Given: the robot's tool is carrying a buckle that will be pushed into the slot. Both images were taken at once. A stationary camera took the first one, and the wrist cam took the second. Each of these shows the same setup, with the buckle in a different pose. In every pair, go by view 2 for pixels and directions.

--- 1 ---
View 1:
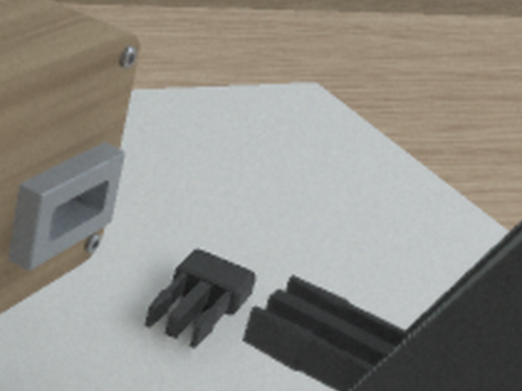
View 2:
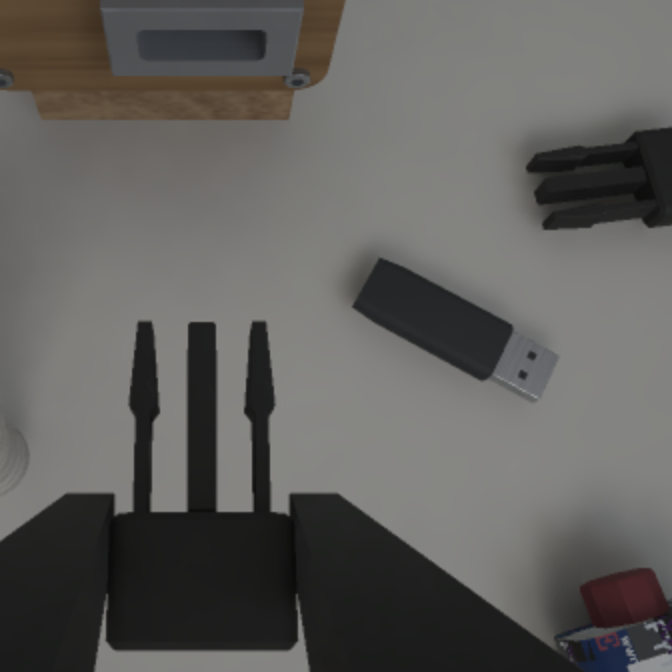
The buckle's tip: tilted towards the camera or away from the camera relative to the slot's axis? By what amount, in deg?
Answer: 0°

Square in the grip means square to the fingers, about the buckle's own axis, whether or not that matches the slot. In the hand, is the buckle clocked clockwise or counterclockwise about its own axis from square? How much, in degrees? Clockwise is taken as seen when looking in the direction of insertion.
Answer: 0°

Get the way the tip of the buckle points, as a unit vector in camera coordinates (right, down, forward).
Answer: [0.00, -0.94, 0.35]

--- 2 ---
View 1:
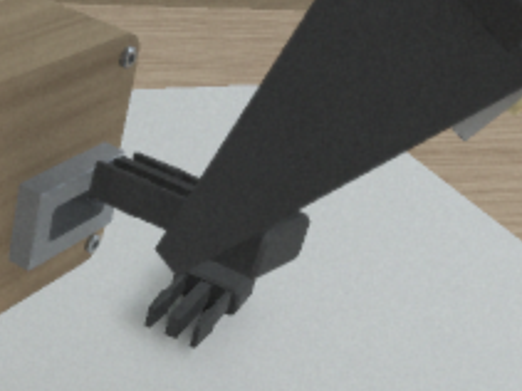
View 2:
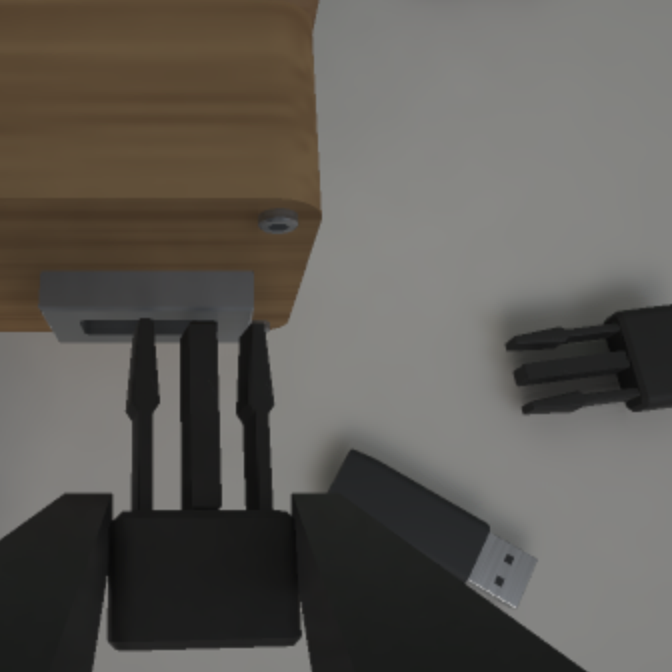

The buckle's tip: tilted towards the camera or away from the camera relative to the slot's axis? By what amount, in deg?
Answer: Away, 2°

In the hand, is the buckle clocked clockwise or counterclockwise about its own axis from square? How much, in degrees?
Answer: Clockwise, 11°

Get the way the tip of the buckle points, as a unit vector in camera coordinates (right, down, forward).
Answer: [-0.02, -0.93, 0.38]

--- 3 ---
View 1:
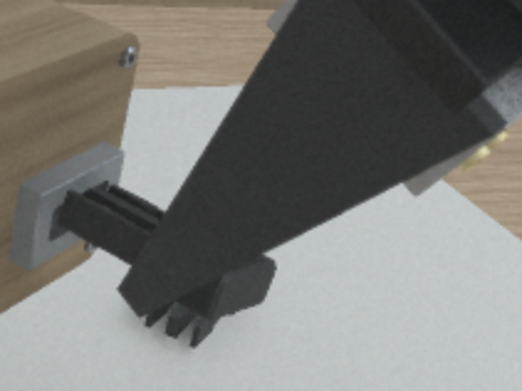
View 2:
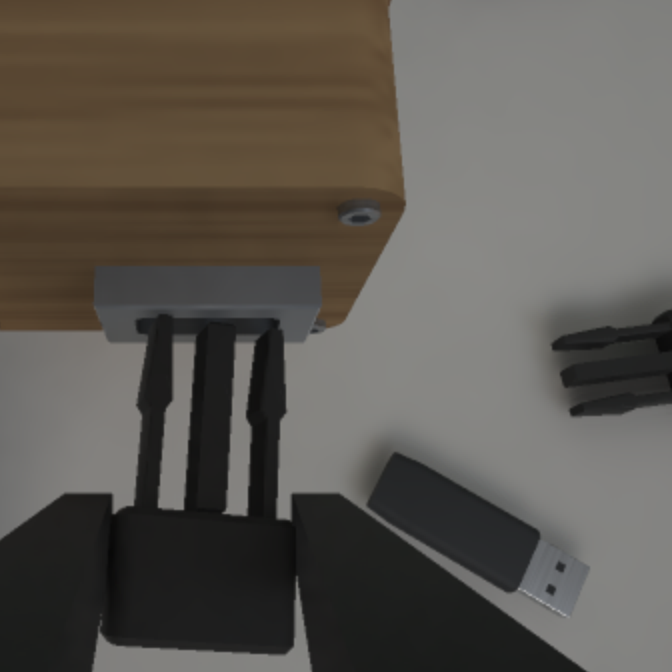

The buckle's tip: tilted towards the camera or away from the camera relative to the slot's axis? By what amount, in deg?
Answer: 0°

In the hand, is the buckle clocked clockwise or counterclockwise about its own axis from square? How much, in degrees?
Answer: Clockwise, 13°

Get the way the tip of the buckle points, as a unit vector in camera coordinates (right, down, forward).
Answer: [0.07, -0.93, 0.35]

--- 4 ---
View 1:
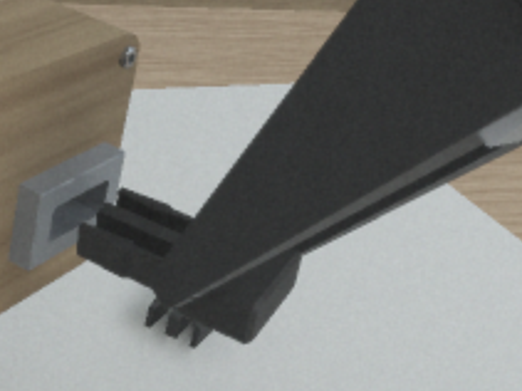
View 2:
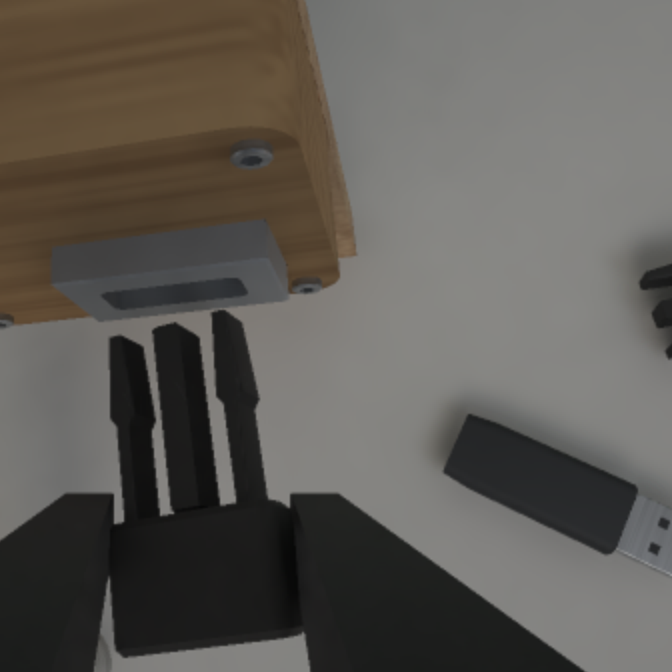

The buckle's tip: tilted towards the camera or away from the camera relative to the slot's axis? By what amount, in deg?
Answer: Away, 1°

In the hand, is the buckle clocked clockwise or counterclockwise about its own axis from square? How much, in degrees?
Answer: Counterclockwise, 22°

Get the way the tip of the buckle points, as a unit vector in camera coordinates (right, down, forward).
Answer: [-0.12, -0.92, 0.38]

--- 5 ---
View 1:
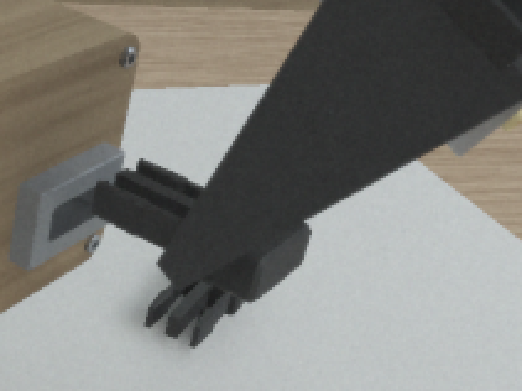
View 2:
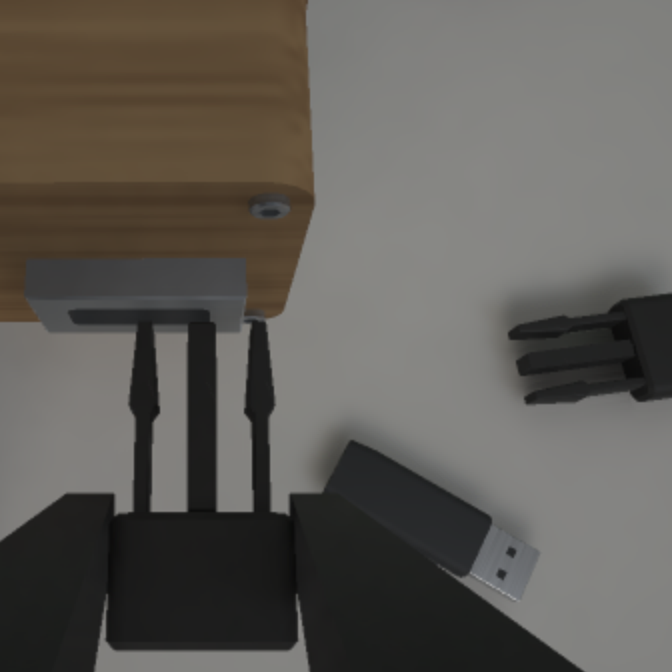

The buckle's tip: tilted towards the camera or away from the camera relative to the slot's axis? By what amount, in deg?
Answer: Away, 1°

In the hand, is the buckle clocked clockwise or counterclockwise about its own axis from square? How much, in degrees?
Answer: 0°

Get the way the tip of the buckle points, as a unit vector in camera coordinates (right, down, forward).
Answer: [0.00, -0.94, 0.35]
